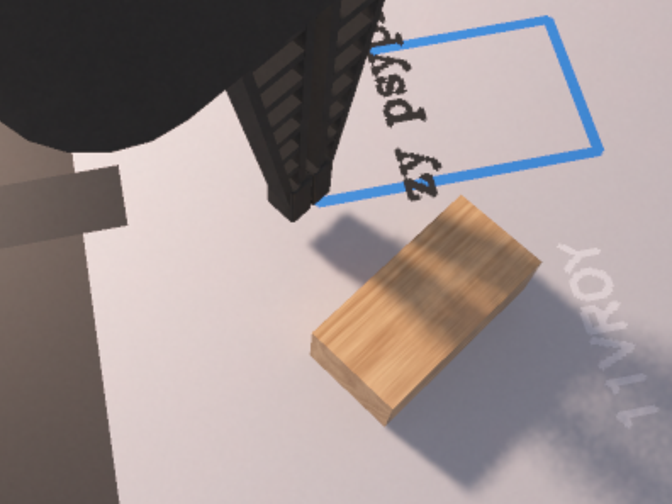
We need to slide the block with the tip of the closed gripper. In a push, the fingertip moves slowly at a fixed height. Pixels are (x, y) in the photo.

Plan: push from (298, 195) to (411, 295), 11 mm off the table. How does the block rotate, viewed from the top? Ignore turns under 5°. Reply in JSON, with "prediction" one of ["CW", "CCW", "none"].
{"prediction": "none"}
